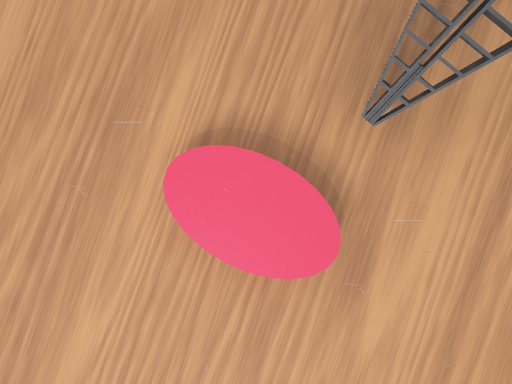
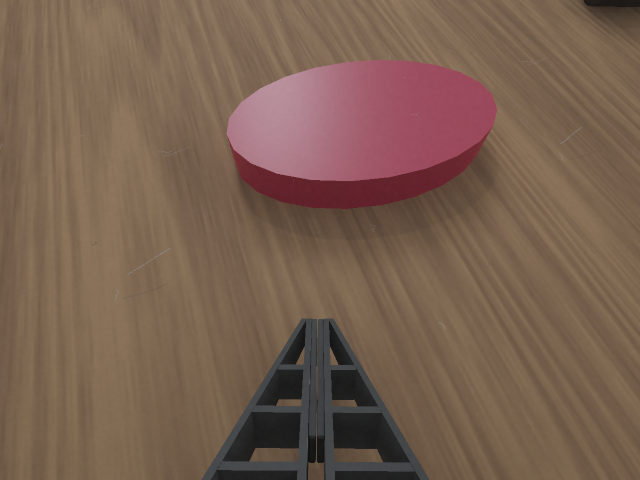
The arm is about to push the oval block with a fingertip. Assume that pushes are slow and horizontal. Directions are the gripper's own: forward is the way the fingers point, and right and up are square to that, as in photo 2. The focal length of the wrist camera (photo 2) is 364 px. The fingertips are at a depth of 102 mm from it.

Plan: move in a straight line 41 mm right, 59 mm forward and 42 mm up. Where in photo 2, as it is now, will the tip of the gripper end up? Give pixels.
[427, 141]

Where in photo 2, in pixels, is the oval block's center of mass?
[362, 130]

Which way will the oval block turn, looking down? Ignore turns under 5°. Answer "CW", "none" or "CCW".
CCW

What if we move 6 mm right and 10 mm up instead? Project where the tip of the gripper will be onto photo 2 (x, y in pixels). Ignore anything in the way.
[339, 299]

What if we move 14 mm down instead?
[317, 366]

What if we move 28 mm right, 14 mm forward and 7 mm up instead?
[409, 282]
